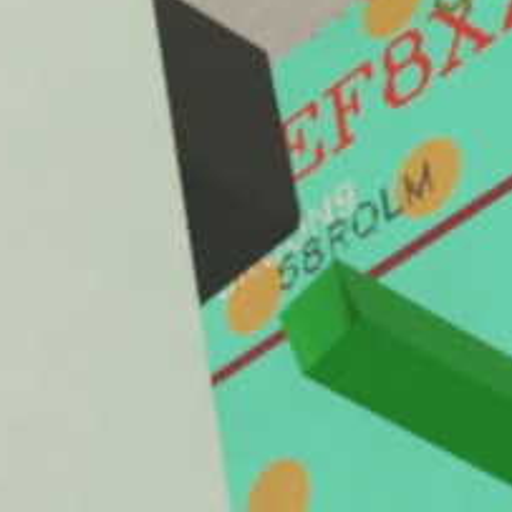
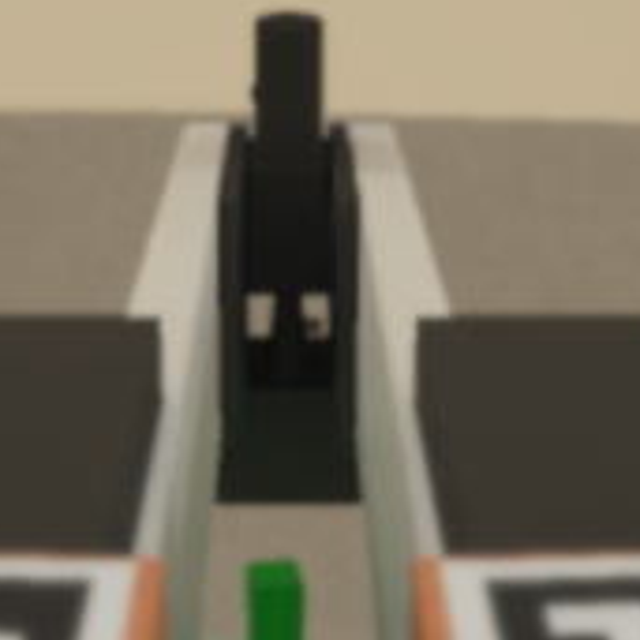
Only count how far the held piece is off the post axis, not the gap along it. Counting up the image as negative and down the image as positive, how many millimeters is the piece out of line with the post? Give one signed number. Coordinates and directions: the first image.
-3 mm
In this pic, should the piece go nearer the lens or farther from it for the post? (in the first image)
Nearer
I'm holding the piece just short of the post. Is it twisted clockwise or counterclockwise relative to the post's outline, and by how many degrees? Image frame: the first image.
Clockwise, 9.6 degrees.
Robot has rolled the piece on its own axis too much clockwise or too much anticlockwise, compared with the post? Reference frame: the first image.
clockwise
